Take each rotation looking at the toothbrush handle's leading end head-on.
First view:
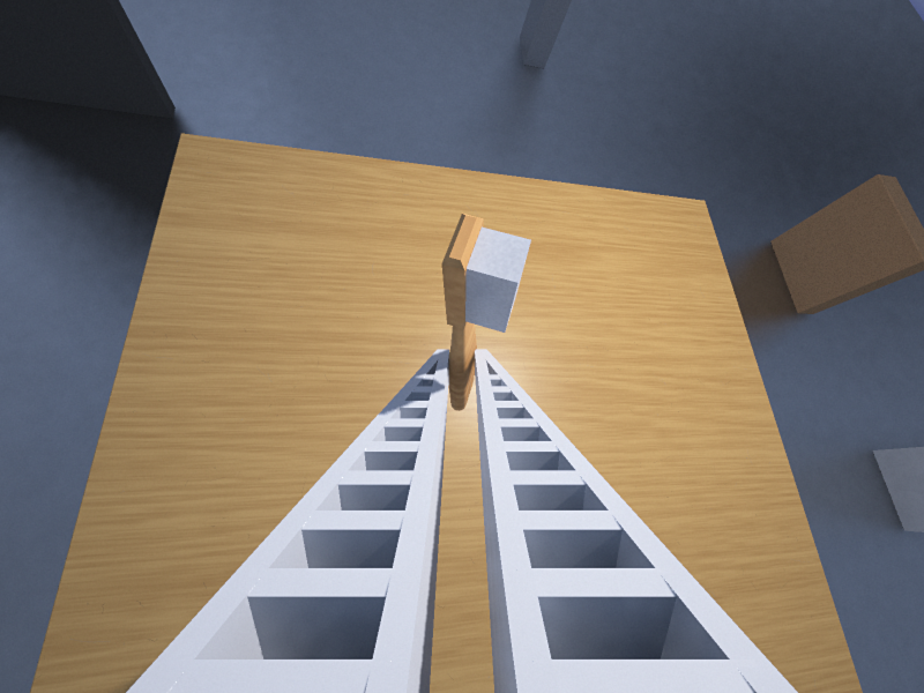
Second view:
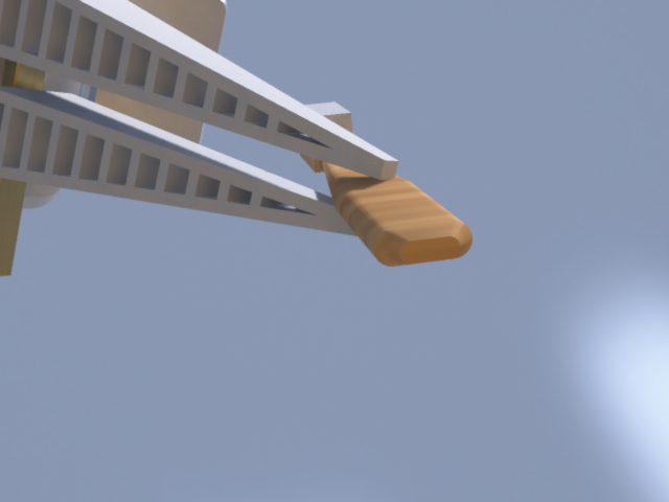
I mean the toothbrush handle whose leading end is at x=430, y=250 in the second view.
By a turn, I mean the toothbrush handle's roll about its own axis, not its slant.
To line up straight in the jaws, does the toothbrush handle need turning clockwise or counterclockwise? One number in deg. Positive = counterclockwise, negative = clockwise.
-17.8
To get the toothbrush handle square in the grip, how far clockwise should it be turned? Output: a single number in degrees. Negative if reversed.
17.8
